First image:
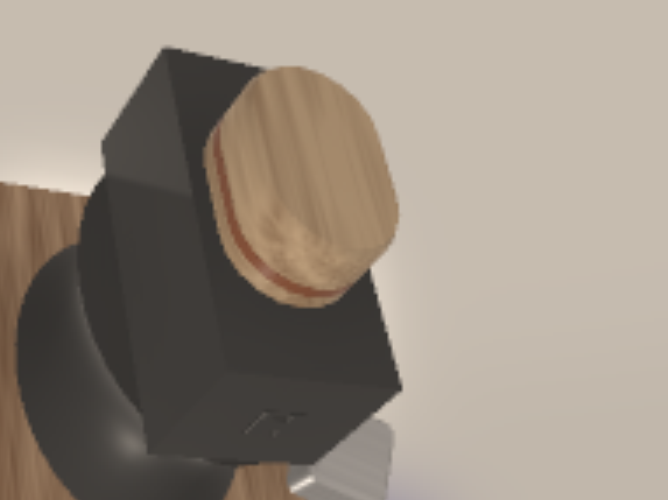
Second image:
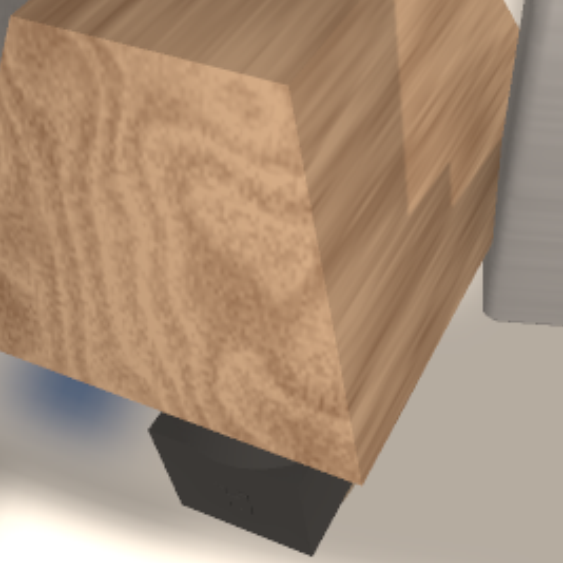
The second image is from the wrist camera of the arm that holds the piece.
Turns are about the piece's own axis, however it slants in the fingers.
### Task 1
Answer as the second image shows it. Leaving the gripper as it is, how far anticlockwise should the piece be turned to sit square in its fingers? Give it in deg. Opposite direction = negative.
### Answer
19
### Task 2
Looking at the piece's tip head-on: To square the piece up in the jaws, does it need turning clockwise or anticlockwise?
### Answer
Clockwise
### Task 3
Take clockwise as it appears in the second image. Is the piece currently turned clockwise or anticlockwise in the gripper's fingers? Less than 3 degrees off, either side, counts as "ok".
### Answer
Clockwise
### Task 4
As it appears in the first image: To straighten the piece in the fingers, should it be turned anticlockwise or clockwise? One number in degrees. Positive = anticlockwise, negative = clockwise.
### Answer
-19
